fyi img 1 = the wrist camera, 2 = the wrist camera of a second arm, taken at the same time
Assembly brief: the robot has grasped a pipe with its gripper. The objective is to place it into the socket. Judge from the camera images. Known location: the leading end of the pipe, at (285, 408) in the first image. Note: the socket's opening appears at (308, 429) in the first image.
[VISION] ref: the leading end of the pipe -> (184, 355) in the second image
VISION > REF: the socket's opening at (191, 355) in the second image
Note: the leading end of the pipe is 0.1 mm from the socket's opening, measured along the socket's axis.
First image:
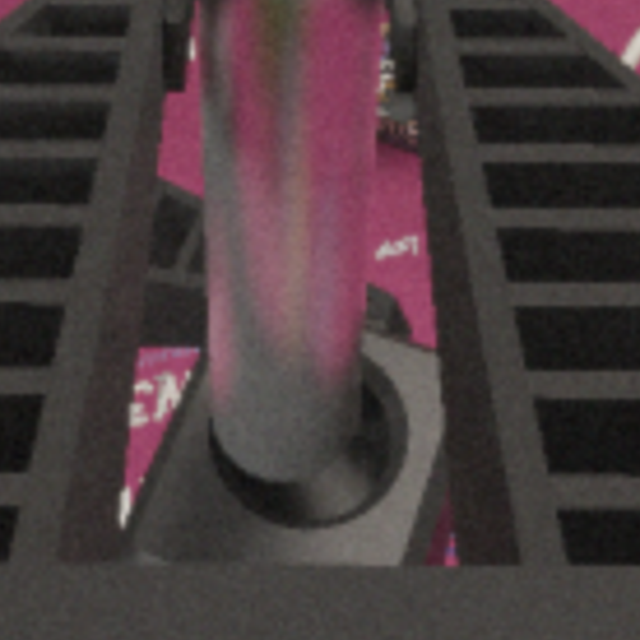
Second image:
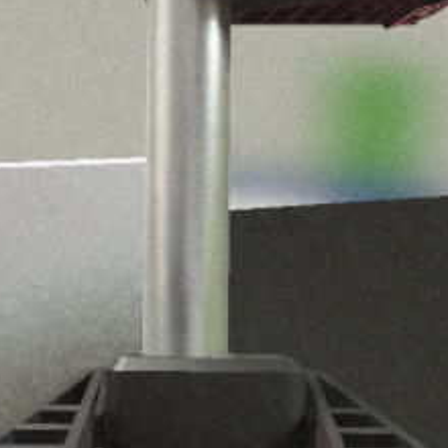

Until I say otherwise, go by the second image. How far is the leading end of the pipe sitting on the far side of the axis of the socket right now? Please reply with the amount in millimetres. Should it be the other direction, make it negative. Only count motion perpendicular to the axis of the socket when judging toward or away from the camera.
-3.3
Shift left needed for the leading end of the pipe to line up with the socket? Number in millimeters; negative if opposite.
-1.4
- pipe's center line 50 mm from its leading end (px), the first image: (288, 150)
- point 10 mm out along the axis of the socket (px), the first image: (310, 384)
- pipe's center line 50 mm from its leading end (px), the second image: (188, 108)
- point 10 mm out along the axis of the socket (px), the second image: (192, 306)
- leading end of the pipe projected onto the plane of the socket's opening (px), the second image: (184, 356)
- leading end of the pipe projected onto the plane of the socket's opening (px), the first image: (285, 409)
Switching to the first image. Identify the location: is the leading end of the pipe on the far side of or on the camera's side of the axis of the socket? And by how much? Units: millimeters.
far side, 2.3 mm
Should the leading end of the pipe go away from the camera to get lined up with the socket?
no
